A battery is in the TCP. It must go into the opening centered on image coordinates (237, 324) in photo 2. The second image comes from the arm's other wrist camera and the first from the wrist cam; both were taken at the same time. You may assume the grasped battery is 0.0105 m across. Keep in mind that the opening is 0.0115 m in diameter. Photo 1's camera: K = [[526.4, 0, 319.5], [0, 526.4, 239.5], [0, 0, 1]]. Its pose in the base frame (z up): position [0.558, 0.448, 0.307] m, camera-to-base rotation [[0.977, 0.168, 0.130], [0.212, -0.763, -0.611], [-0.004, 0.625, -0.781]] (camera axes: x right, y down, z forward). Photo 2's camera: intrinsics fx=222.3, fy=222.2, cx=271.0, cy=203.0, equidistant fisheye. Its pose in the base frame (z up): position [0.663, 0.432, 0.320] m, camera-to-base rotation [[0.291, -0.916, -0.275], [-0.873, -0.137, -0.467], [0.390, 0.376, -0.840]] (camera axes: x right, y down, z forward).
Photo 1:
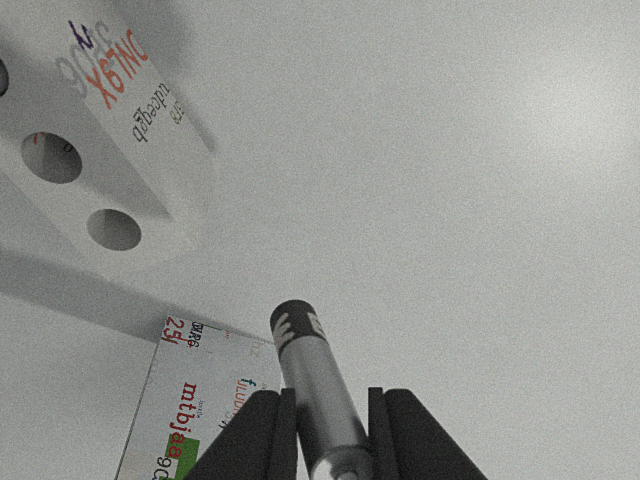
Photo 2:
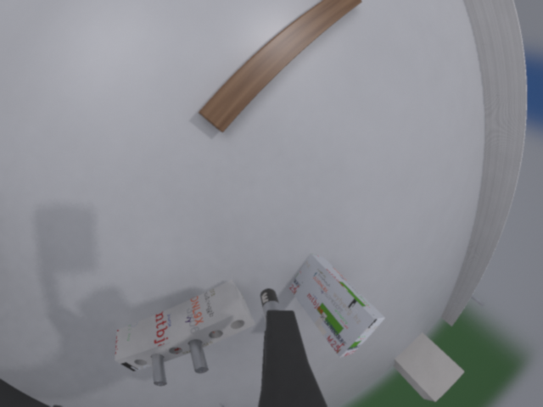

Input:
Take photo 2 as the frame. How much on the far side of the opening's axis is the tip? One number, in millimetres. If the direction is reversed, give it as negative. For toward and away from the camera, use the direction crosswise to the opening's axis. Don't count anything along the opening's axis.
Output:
-31.1

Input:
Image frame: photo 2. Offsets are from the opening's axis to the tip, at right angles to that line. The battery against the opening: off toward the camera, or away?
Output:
toward the camera

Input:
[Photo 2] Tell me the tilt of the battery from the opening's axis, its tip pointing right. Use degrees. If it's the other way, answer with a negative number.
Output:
11

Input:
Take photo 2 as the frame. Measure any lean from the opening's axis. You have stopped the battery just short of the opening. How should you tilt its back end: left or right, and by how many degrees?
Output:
Right, 11°

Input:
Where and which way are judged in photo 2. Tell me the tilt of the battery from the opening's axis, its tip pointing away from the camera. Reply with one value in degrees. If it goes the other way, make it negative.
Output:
17

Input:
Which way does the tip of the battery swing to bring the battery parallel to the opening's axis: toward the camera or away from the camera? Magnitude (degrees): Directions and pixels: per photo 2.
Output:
toward, 17°

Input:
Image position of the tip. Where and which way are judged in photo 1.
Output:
[292, 319]

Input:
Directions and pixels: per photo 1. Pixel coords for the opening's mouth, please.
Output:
[114, 230]

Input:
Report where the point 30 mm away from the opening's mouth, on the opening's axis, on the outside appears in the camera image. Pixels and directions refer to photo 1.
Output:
[60, 338]

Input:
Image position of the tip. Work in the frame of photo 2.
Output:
[268, 294]

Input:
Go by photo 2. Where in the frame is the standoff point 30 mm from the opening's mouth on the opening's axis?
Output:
[250, 356]

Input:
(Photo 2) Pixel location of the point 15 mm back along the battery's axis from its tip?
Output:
[271, 307]

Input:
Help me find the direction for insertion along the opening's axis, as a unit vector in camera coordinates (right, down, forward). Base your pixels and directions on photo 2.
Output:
[-0.39, -0.38, 0.84]

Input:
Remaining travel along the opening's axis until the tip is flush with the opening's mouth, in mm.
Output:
9.2 mm

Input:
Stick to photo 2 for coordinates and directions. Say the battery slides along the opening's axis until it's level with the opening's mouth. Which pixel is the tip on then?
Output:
[262, 285]

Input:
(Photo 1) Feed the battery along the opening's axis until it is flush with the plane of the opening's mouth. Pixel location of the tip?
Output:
[294, 290]

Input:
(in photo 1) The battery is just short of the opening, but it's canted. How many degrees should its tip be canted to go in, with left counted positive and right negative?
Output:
-7°

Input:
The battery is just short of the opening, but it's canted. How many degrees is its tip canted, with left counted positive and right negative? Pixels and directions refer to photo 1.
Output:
+7°

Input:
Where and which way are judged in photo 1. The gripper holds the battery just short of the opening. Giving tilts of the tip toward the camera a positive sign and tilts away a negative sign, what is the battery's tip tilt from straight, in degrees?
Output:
-19°

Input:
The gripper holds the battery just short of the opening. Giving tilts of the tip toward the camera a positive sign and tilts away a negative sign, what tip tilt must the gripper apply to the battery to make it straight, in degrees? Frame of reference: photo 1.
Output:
+19°
